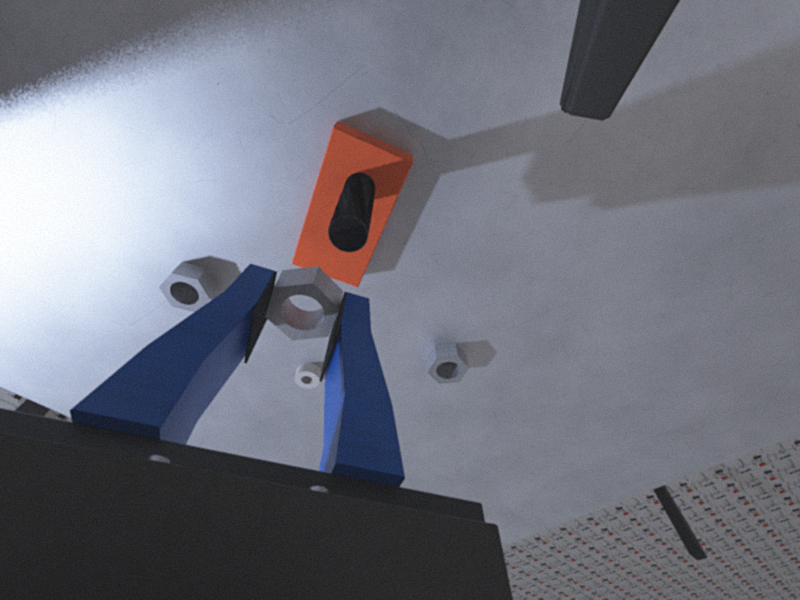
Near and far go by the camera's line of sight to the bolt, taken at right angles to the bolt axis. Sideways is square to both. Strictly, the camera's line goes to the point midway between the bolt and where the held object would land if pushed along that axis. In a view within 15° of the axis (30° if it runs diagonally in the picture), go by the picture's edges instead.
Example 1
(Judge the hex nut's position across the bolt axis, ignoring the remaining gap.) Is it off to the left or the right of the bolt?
left
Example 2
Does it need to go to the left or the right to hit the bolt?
right
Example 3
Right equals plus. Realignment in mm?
7.8 mm
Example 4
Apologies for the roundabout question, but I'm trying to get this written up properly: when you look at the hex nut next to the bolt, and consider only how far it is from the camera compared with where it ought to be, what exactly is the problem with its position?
It's too far from the camera
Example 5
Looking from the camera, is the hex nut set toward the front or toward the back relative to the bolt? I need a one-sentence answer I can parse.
It is set toward the back.
